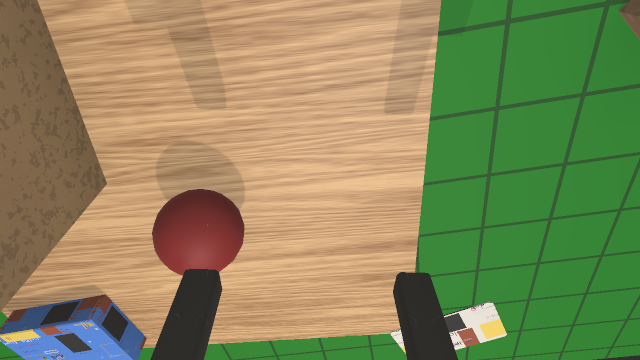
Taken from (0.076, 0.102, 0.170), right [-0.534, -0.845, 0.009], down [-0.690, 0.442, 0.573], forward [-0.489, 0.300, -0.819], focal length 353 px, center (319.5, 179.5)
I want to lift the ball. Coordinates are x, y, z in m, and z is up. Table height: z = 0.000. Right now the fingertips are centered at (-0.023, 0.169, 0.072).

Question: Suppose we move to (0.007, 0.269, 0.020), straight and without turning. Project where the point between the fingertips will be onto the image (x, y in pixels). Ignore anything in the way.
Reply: (138, 241)

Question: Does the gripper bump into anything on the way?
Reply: Yes.
